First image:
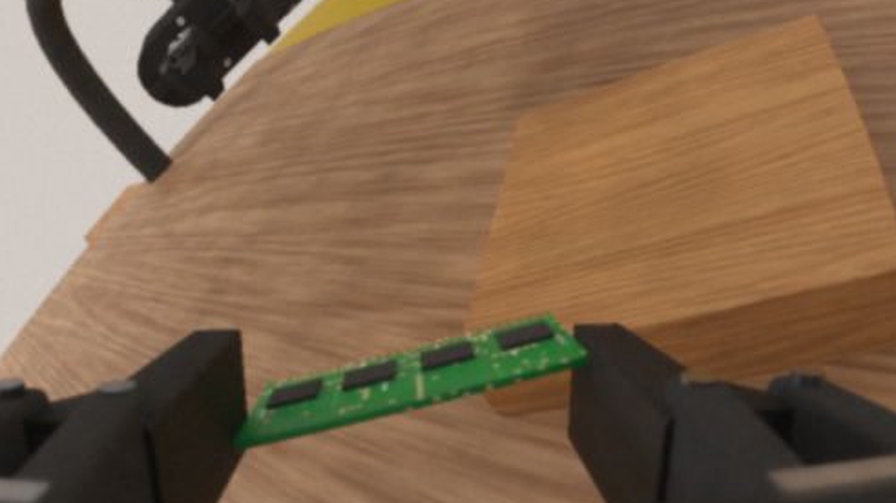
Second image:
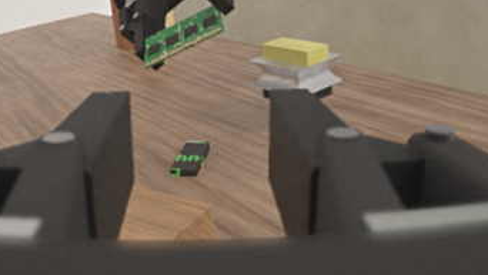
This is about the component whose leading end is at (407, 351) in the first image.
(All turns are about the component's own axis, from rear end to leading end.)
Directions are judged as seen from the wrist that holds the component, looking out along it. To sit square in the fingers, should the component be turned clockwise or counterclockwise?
clockwise
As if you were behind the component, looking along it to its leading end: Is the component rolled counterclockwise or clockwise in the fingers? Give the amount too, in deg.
14° counterclockwise
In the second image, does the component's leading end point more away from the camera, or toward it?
toward
